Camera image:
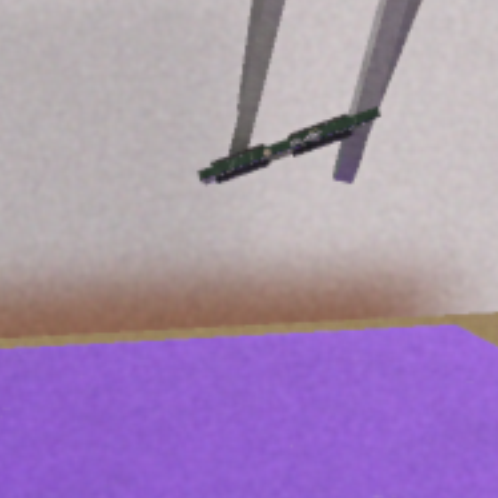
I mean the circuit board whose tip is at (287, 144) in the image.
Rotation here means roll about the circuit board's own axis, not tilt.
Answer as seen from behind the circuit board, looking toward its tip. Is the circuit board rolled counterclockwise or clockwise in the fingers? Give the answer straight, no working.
Clockwise
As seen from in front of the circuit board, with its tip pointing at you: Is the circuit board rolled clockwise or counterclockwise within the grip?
Counterclockwise
